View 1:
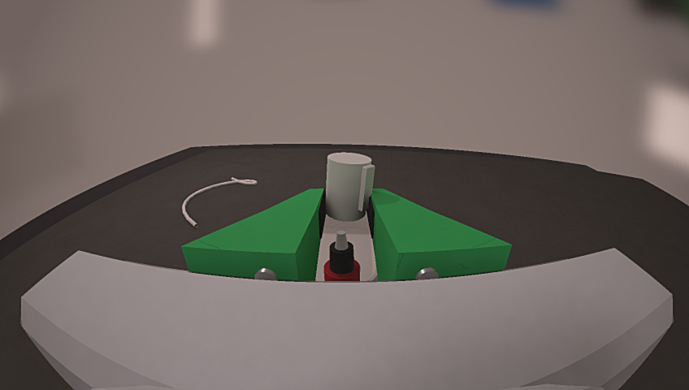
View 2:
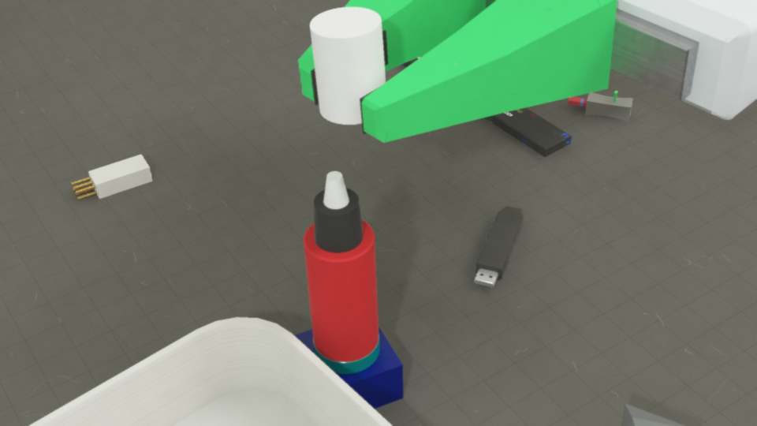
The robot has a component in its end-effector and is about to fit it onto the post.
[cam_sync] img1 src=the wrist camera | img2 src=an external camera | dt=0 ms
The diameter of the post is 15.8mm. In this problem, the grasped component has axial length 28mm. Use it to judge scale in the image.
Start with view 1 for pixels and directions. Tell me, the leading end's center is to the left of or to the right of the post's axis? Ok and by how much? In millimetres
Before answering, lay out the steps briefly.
Leading end at (345, 212), post at (341, 232)
Gap along the axis ≈ 18.4 mm
Pushed straight on, it lands at (345, 242)
Its miss has a component of 4.2 px to the right
Scale that way ≈ 1.8 px/mm
Offset = 4.2 / 1.8 = 2.3 mm
Answer: 2.3 mm right
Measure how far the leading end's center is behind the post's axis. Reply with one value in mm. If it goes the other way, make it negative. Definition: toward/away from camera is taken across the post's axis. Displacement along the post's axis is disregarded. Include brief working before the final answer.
View 1: leading end at (345, 212), post at (341, 232)
View 2: leading end at (353, 107), post at (334, 175)
Let g be the gap along the axis, d the offset away from view 1's camera, and s the offset to the right in view 1
s ≈ 2.3 mm
In view 1 it looks 10.2 mm out along the axis: 0.87 g + 0.5 d = 10.2
In view 2 it looks 20.1 mm out along the axis: 0.79 g - 0.39 d + 0.47 s = 20.1
Solving: g = 18.4 mm, d = -11.6 mm
Answer: -11.6
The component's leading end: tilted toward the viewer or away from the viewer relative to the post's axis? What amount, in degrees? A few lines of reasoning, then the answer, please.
Leading end at (345, 212)
20 mm back along its center line: (348, 174)
If it were straight, that would be at (344, 173)
The difference has a component of 0.3 px toward the viewer
At about 0.62 px/mm, that's 0.3 / 0.62 = 0.5 mm
Its tail end leans asin(0.5 / 20) = 1° that way, so its leading end points away from the viewer
Answer: 1° away
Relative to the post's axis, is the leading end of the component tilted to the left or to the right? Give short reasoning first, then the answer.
Leading end at (345, 212)
20 mm back along its center line: (348, 174)
If it were straight, that would be at (344, 173)
The difference has a component of 3.4 px to the right
At about 2.11 px/mm, that's 3.4 / 2.11 = 1.6 mm
Its tail end leans asin(1.6 / 20) = 5° that way, so its leading end points to the left
Answer: left
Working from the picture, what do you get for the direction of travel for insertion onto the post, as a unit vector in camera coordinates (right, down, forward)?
[0.01, 0.93, 0.37]
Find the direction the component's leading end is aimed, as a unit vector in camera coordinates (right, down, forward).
[-0.07, 0.92, 0.39]
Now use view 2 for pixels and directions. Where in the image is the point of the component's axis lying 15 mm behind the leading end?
(349, 63)
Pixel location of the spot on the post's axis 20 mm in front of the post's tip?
(330, 122)
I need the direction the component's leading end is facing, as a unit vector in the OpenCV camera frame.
[0.07, 0.81, 0.58]
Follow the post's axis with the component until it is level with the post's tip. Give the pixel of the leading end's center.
(356, 156)
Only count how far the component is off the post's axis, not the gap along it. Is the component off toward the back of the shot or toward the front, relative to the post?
Toward the back
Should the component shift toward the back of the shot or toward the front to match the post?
Toward the front
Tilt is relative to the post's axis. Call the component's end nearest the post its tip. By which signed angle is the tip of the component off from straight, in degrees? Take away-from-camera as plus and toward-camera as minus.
-4°
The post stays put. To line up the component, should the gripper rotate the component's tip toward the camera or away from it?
Rotate the tip 4° away from the camera.
